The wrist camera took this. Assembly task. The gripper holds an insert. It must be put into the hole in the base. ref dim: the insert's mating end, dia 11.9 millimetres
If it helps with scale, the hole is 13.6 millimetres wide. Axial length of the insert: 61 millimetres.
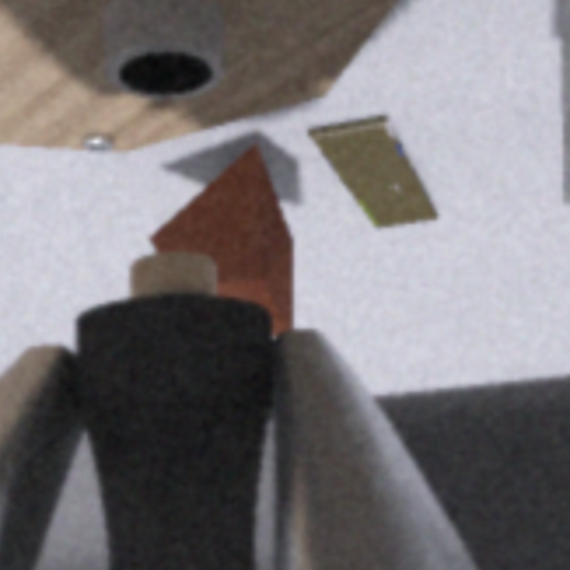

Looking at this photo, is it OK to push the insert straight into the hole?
Yes. It's lined up and straight, so slide it straight in.
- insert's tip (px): [172, 264]
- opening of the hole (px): [165, 74]
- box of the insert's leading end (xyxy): [131, 252, 213, 276]
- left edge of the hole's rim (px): [118, 75]
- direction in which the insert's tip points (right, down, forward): [-0.05, -0.97, 0.24]
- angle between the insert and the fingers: 52°
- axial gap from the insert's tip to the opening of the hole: 29 mm
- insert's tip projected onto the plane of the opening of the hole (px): [165, 74]
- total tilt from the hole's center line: 0°
